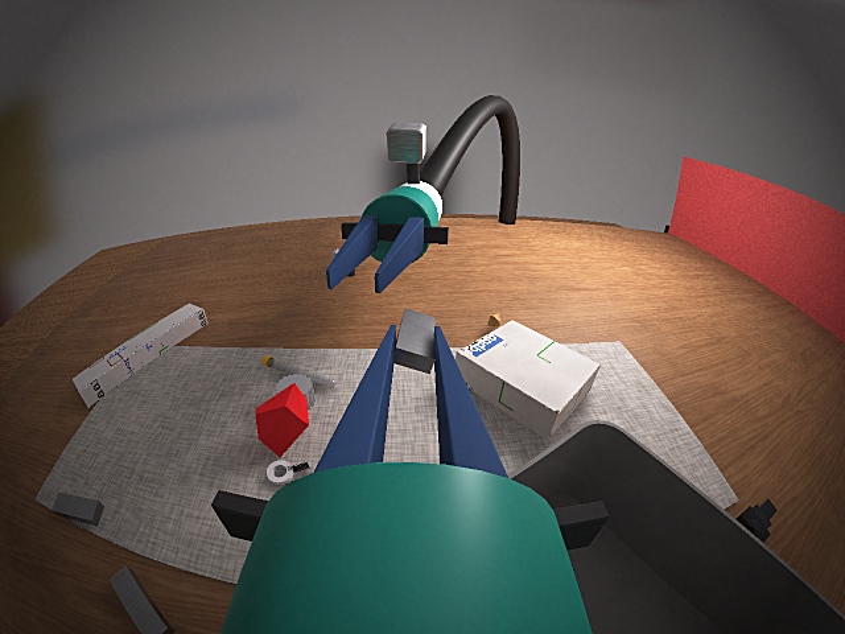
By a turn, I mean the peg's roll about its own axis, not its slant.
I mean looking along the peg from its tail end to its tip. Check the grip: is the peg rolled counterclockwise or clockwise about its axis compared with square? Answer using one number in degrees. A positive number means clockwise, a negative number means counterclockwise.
16

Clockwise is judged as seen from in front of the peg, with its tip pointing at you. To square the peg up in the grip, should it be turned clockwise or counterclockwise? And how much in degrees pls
clockwise, 16 deg
